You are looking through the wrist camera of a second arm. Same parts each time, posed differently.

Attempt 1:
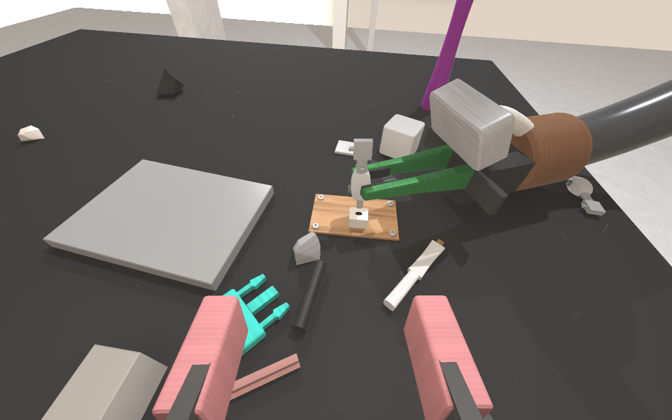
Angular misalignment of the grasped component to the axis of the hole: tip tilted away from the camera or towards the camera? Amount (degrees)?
towards, 7°
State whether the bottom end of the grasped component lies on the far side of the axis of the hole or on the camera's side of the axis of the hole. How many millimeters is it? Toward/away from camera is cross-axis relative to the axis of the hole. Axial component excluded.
far side, 1 mm

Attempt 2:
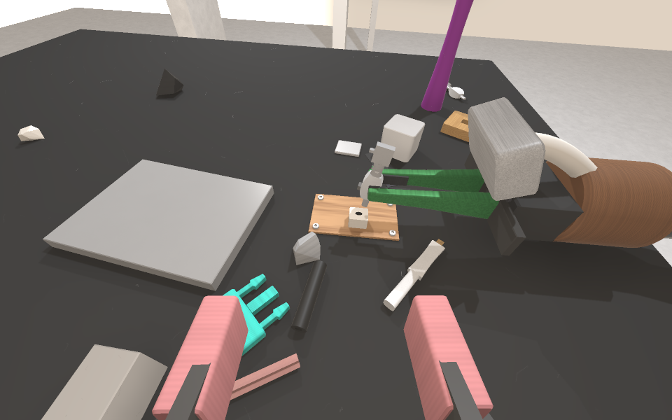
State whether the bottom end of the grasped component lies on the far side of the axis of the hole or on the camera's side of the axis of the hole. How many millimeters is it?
far side, 5 mm

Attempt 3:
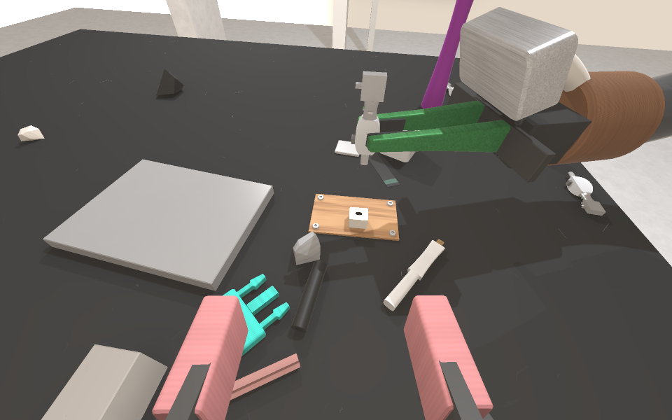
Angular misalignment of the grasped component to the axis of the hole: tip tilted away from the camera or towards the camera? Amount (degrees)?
away, 1°

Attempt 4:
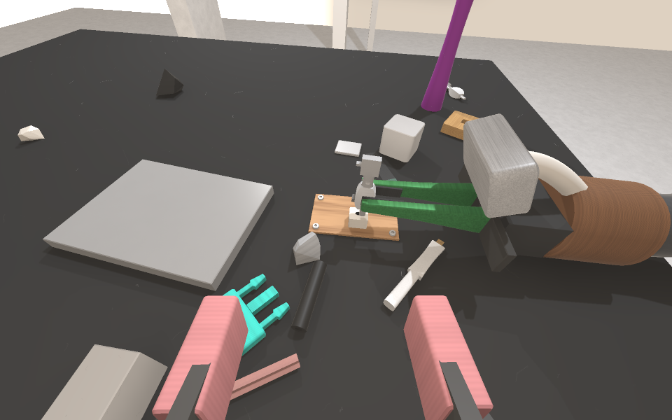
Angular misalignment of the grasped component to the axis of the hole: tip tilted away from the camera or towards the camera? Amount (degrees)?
away, 2°
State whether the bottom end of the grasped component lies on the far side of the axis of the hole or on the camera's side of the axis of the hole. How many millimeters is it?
camera's side, 3 mm

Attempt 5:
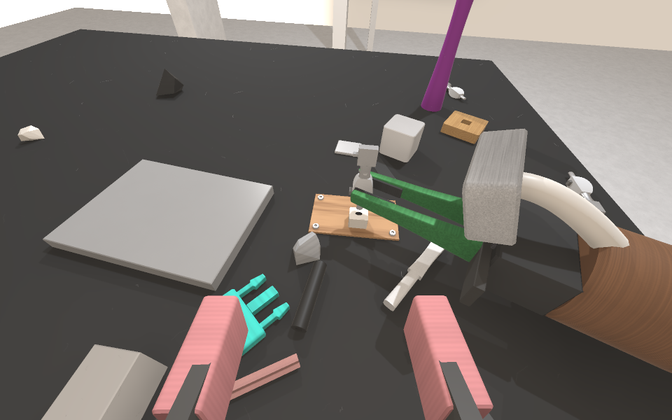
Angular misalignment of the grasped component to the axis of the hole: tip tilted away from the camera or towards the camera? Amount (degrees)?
0°
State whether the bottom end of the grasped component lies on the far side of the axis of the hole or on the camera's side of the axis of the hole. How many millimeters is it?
0 mm

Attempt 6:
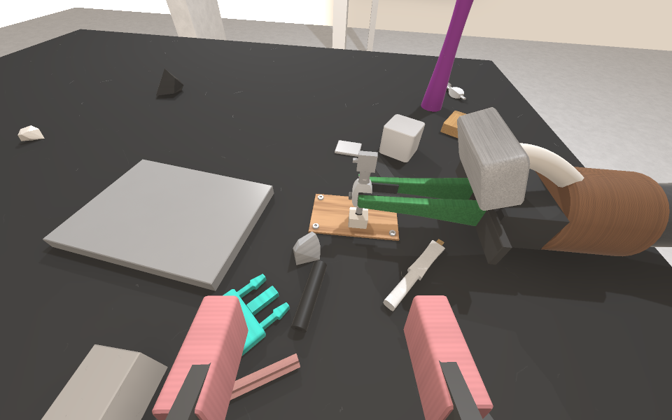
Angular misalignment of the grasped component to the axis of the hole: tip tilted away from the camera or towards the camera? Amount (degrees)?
0°
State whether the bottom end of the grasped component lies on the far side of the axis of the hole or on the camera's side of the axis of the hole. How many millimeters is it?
0 mm

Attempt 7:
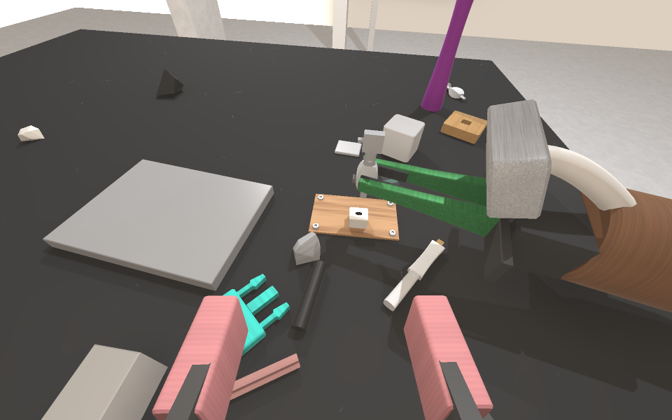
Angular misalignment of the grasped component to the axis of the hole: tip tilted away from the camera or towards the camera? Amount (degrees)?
away, 3°
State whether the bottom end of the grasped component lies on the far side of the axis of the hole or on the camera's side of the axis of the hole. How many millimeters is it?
far side, 2 mm

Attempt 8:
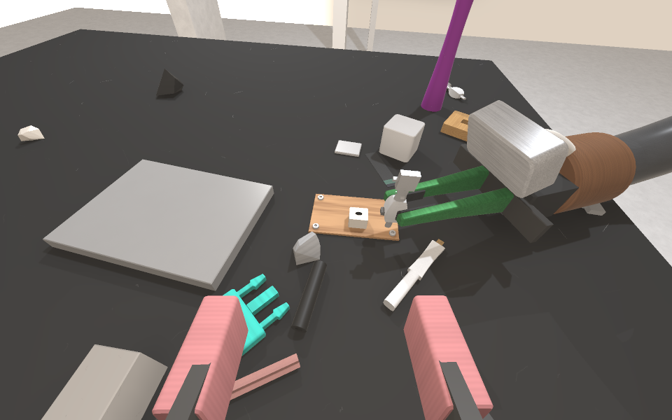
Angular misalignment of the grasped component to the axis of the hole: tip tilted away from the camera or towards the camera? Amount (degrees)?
away, 4°
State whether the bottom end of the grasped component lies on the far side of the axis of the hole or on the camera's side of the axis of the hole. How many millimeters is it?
camera's side, 7 mm
